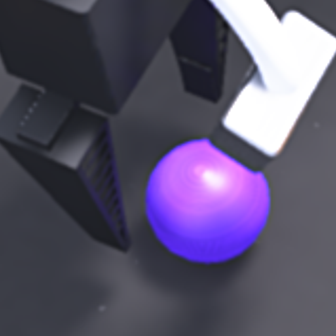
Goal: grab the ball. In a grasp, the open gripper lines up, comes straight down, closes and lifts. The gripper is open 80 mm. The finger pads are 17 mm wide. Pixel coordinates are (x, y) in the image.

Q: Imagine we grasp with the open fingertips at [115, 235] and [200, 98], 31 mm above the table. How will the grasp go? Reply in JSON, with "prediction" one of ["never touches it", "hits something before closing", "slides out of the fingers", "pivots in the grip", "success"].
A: {"prediction": "slides out of the fingers"}
